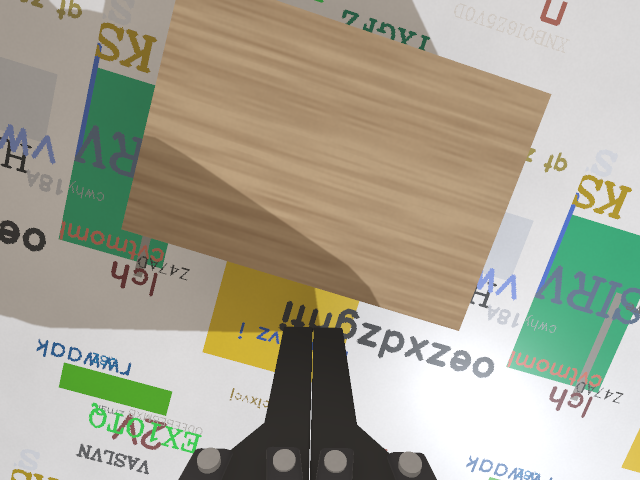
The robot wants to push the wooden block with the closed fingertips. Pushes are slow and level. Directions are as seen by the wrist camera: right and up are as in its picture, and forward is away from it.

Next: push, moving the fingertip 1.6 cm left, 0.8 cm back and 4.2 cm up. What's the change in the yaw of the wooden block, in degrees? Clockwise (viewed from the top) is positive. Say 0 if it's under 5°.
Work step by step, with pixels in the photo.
The push goes from (312, 348) to (253, 204).
In the photo, it goes mostly up.
The center of mass is at (328, 163).
The push's line passes left of the center of mass.
Pushing up, left of the center of mass, turns it clockwise.
Answer: 23

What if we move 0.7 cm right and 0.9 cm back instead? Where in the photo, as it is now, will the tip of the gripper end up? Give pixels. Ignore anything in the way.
(338, 357)
